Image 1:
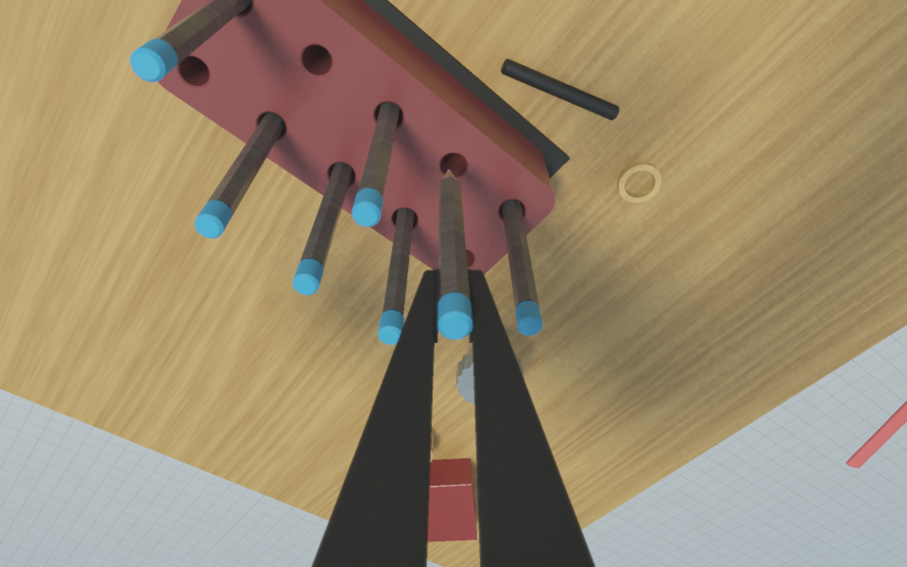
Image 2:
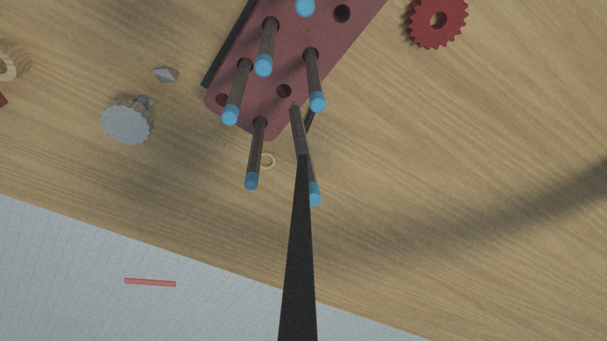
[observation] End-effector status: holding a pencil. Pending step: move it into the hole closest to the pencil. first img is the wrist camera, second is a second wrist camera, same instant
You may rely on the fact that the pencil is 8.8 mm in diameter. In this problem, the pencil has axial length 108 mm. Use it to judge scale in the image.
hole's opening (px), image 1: [453, 166]

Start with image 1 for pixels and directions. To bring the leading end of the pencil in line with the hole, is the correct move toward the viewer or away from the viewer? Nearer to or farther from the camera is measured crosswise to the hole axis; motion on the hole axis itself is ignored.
away

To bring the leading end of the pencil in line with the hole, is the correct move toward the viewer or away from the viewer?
away
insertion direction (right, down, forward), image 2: [-0.03, -0.62, 0.79]

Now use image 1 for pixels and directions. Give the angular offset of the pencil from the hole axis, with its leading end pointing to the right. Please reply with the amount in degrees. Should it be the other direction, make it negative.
-1

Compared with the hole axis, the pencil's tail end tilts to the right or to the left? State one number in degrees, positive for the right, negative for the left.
1
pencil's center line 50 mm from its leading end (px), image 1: [451, 225]
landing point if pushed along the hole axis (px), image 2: [292, 88]
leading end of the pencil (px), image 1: [448, 170]
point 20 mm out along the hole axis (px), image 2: [283, 102]
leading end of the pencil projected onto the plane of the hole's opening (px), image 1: [449, 151]
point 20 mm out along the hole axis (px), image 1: [453, 187]

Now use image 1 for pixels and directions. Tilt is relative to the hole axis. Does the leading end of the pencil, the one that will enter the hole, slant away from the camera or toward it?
away
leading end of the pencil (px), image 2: [292, 98]
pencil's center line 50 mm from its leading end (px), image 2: [299, 135]
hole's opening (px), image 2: [283, 91]
